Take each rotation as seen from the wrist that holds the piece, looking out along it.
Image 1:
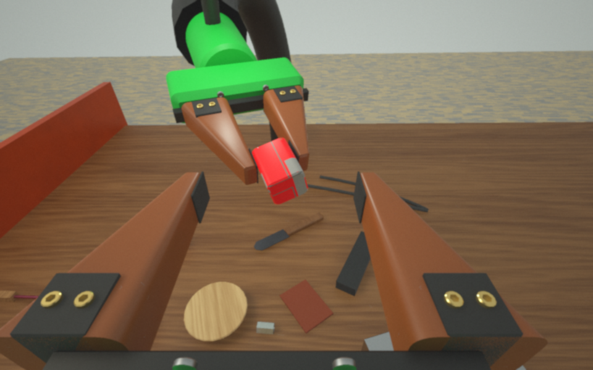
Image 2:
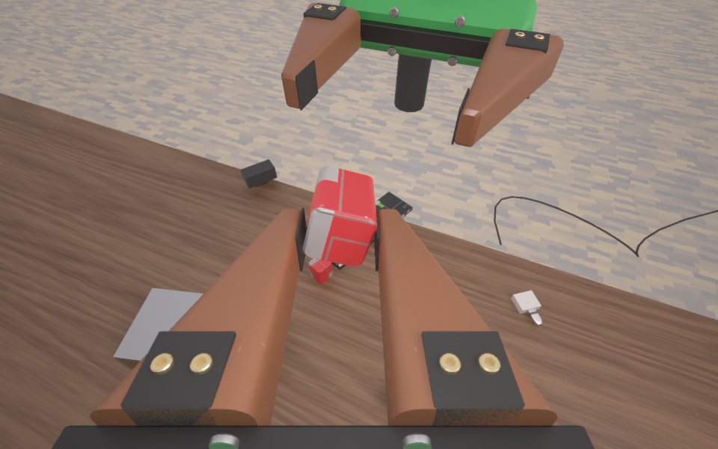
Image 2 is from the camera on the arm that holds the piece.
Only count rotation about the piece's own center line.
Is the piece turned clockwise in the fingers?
Yes
